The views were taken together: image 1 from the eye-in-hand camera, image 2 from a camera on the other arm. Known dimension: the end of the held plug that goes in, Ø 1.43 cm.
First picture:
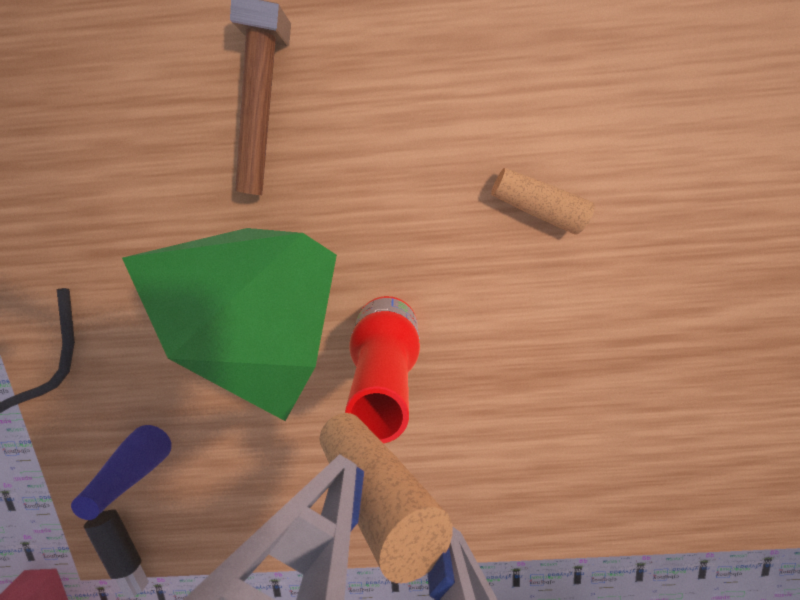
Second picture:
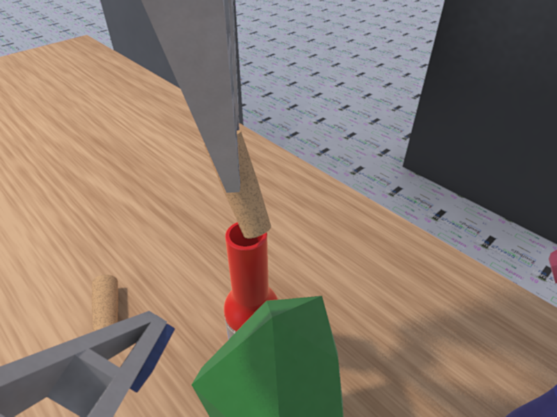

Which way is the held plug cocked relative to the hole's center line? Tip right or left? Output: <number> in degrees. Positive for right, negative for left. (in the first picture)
-26.9
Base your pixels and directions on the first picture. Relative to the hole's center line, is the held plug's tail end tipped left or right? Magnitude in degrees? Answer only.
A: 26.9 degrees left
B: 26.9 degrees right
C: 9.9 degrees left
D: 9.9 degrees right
B
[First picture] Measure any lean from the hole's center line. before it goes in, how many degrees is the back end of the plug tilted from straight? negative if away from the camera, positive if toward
+6.7°
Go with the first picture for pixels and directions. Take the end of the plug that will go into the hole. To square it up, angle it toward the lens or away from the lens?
Toward the lens
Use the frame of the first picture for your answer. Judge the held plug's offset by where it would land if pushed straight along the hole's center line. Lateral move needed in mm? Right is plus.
8.8 mm
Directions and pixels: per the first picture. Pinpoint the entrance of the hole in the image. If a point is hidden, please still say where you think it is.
(376, 416)
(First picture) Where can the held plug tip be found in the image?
(341, 434)
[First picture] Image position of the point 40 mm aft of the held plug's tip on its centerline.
(414, 541)
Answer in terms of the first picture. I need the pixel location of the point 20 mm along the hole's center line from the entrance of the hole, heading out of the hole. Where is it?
(371, 460)
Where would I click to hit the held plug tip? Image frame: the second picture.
(257, 230)
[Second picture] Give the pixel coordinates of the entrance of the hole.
(246, 234)
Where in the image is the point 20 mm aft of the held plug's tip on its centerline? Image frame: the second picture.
(241, 187)
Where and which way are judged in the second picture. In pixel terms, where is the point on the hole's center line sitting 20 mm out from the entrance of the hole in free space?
(243, 200)
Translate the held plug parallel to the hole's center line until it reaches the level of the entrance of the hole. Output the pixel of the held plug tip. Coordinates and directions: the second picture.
(258, 245)
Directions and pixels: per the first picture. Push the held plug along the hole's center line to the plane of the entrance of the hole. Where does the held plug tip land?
(345, 416)
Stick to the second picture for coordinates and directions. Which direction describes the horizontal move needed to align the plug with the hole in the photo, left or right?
Left
